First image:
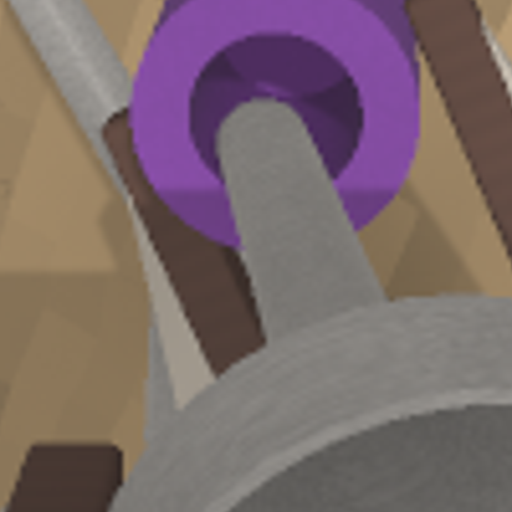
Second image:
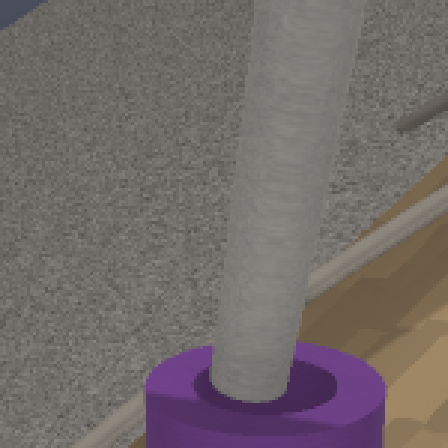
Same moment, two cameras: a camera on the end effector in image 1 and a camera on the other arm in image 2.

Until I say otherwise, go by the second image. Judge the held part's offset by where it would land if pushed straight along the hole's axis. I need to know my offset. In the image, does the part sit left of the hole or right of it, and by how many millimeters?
Left of it, 1.6 mm
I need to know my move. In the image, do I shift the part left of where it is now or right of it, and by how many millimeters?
Right of it, 1.6 mm
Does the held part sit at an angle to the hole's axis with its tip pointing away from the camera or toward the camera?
Away
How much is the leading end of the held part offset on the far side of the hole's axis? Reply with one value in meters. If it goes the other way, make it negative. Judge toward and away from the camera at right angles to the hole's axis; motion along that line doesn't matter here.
-0.0012
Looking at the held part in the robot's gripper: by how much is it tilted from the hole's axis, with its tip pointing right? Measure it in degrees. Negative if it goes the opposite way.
-8
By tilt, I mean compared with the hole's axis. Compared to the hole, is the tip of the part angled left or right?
Left.
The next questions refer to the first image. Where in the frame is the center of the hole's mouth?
[275, 117]
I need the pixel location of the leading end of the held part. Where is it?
[262, 142]
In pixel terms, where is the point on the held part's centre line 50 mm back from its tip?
[377, 460]
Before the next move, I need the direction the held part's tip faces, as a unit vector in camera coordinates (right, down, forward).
[-0.22, -0.44, 0.87]
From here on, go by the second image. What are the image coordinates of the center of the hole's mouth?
[265, 384]
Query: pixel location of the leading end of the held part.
[248, 380]
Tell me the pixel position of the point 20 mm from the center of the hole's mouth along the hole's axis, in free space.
[268, 167]
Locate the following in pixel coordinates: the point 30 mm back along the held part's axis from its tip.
[301, 57]
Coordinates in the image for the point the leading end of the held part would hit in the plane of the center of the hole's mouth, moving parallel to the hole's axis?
[248, 389]
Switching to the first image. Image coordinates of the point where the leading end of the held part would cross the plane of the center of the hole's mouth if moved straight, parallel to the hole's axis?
[262, 138]
